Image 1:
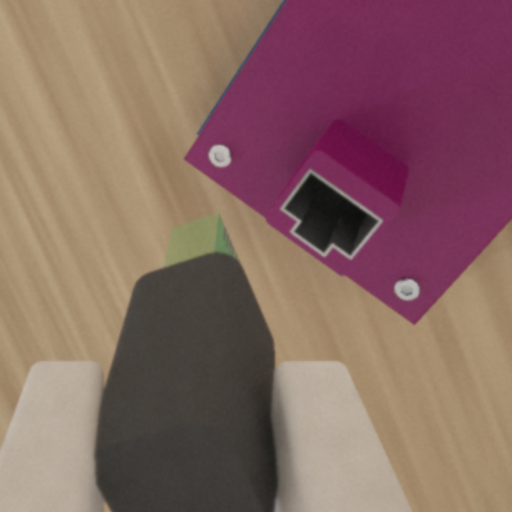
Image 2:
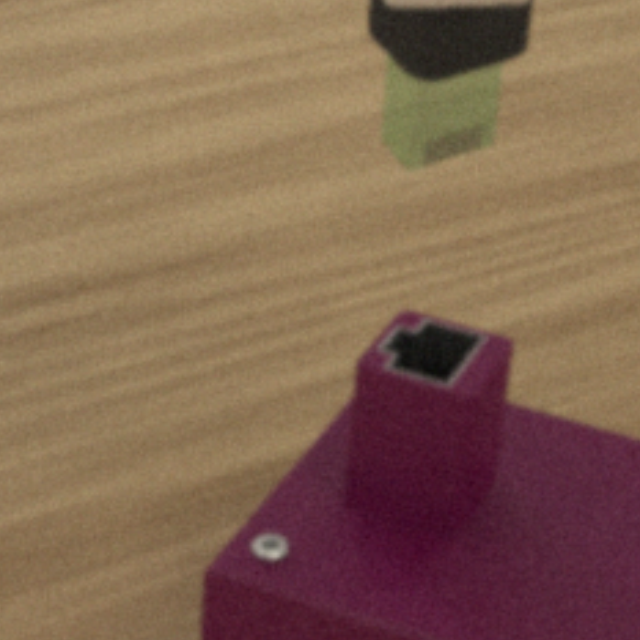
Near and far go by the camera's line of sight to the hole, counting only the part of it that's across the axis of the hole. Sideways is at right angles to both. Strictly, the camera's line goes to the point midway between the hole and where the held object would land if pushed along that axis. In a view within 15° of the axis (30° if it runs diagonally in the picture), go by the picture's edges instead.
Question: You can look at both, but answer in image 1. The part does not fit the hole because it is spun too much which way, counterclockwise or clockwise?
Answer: clockwise
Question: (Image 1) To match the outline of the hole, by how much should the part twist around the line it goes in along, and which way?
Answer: Anticlockwise, 36.8°.
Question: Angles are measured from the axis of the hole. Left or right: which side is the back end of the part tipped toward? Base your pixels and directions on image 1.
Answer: Right
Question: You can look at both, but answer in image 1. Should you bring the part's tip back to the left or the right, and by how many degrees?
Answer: The right, 13.6°
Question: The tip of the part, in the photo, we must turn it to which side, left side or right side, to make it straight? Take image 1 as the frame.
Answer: right
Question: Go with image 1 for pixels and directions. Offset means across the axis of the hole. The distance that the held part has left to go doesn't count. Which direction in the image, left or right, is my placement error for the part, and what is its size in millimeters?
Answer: Left, 11 mm
